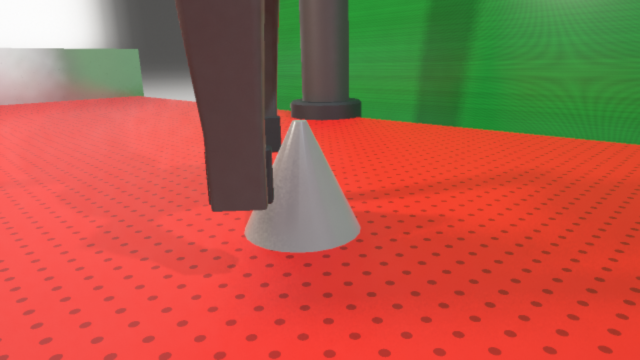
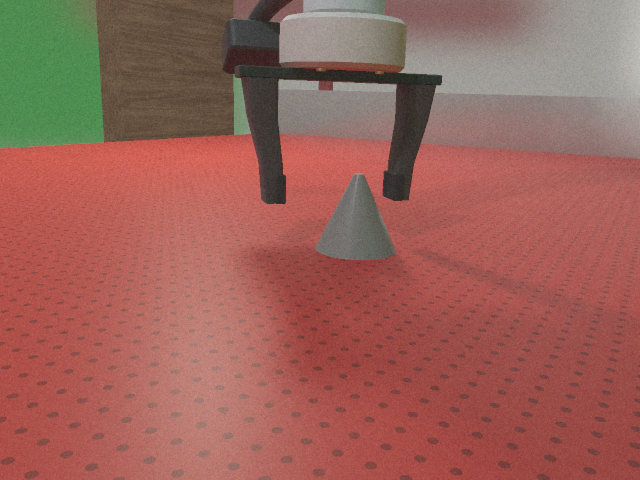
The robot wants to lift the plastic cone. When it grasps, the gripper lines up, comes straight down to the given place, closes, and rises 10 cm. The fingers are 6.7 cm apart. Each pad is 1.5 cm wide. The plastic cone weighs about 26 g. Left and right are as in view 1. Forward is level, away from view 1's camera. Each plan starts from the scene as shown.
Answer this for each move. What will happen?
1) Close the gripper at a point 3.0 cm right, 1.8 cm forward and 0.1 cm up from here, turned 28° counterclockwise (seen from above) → A finger catches its edge, and pushes it aside.
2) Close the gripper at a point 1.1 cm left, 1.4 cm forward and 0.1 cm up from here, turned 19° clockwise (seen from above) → The fingers miss it, and close on air.
